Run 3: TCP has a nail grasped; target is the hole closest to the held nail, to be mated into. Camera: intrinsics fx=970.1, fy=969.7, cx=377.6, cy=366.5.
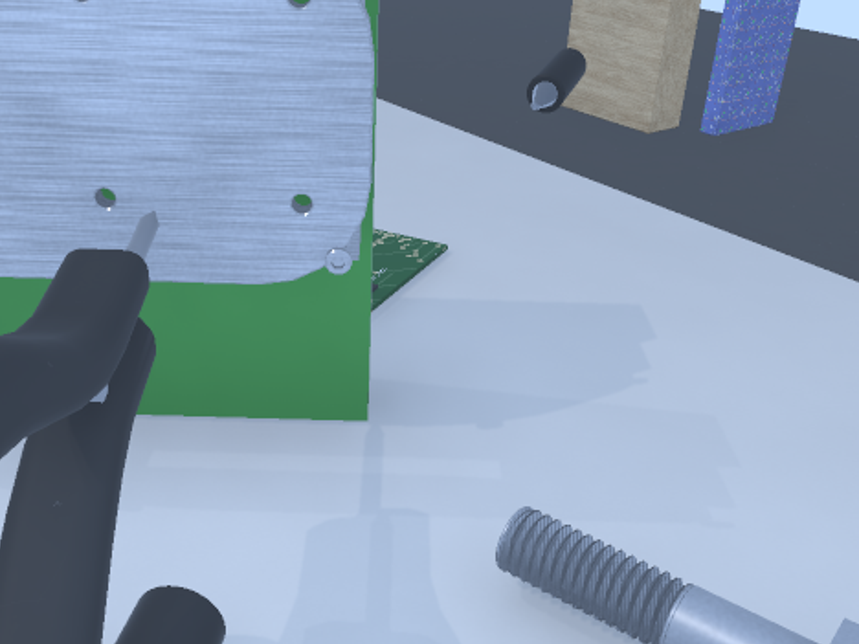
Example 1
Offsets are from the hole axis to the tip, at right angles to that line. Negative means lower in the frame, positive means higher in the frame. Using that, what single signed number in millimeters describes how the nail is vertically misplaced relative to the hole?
-0.7 mm
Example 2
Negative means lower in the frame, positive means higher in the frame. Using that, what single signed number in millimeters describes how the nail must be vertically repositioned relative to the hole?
+0.7 mm
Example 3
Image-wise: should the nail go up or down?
Up
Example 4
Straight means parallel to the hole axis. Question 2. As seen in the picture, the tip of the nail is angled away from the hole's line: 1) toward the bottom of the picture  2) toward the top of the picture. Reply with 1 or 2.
2
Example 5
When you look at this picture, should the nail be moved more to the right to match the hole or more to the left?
left
